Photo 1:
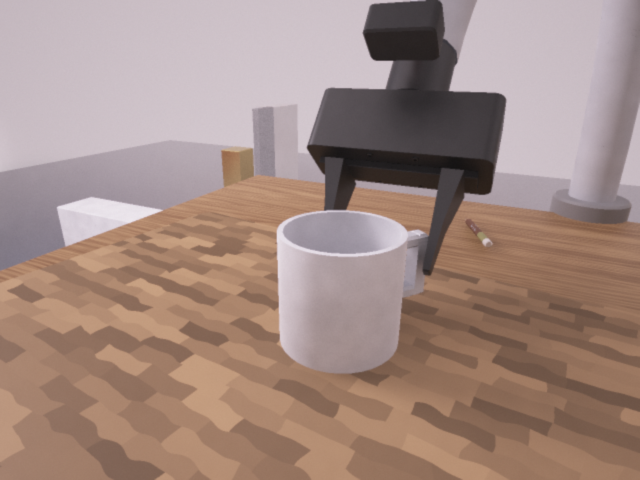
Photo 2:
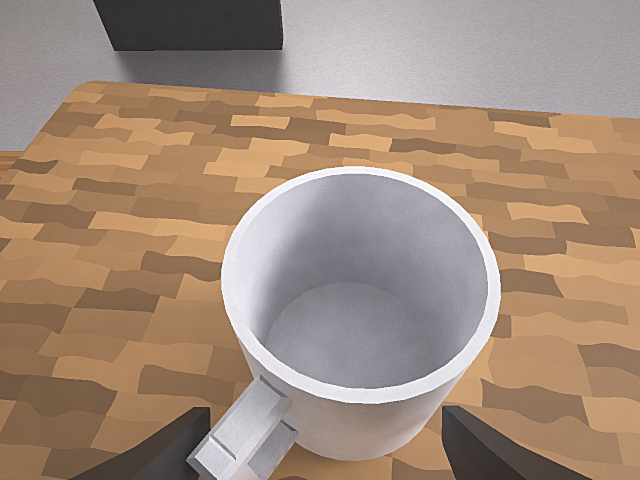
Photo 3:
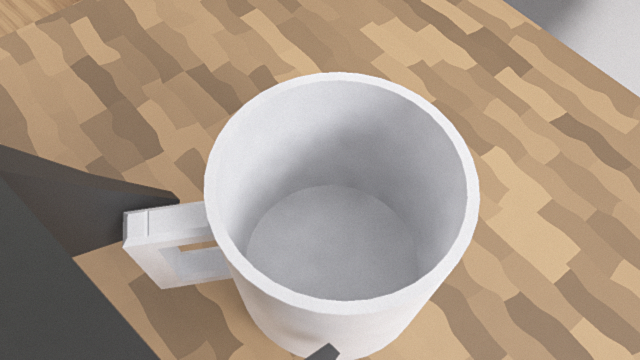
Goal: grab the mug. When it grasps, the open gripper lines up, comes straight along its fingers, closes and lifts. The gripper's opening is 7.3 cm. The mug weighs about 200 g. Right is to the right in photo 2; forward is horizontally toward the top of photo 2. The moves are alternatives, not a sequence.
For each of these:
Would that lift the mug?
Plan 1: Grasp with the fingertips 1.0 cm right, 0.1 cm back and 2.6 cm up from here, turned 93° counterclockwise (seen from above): Yes
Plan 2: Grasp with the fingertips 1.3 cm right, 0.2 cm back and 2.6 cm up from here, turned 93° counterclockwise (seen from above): Yes
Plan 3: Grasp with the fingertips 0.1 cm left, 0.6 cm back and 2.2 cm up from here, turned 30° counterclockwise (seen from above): No
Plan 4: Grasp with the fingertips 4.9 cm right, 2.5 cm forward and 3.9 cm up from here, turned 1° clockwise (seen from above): No
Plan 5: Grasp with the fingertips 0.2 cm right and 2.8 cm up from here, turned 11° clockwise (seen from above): No
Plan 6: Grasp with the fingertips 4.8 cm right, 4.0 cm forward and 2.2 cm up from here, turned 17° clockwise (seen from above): Yes
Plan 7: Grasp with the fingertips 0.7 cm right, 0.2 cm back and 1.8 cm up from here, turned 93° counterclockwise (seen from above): Yes
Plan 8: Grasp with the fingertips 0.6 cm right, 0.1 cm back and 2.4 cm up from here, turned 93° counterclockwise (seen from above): Yes
